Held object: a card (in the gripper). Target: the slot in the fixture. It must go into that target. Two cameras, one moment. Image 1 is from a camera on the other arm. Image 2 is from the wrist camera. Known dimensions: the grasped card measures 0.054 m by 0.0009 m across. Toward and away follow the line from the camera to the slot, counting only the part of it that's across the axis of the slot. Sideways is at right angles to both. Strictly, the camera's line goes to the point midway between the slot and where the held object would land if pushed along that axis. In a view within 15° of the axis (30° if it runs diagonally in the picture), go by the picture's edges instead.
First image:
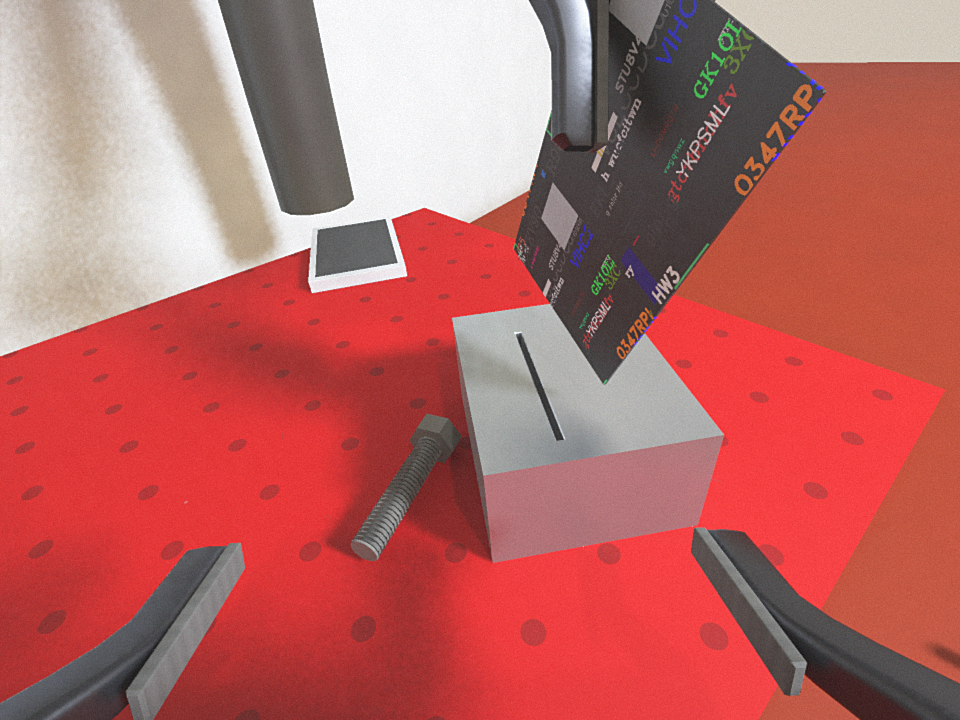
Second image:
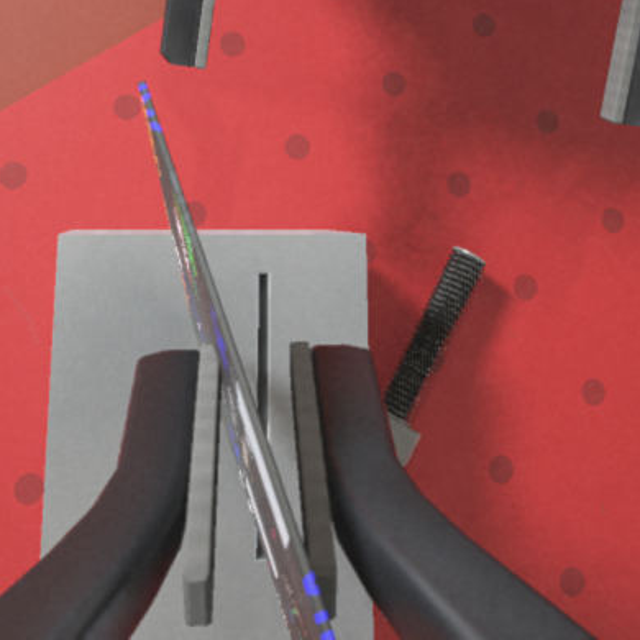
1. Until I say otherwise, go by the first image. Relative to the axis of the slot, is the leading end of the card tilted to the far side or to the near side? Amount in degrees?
22° to the far side
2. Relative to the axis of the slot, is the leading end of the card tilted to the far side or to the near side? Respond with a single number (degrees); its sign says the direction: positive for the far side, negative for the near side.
+22
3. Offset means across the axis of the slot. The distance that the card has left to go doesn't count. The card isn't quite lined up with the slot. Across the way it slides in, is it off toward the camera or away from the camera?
away
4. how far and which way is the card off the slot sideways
6.2 mm right
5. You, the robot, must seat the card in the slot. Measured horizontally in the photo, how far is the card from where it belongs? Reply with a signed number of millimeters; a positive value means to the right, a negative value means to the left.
+6.2 mm
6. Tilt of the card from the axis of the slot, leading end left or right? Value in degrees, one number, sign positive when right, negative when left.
-14
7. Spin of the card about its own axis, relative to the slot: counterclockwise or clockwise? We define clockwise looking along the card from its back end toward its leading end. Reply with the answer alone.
Counterclockwise
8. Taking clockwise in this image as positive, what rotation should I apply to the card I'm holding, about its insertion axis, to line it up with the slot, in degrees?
+19°
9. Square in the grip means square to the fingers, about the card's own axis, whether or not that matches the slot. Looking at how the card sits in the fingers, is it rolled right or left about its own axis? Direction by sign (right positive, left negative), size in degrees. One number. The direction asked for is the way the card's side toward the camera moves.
+19
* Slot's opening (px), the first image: [536, 378]
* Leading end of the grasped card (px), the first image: [556, 311]
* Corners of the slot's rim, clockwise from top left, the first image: [515, 333], [521, 332], [563, 438], [556, 439]
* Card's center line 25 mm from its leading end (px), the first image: [581, 255]
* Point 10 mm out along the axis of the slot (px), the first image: [535, 353]
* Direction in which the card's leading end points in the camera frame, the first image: [-0.14, 0.51, 0.85]
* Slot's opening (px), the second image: [262, 411]
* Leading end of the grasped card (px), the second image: [239, 467]
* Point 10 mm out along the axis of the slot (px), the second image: [270, 424]
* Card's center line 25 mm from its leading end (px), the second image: [236, 440]
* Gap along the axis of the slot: 21.2 mm
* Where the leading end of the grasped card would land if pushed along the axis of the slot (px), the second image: [226, 434]
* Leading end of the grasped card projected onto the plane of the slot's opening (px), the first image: [555, 367]
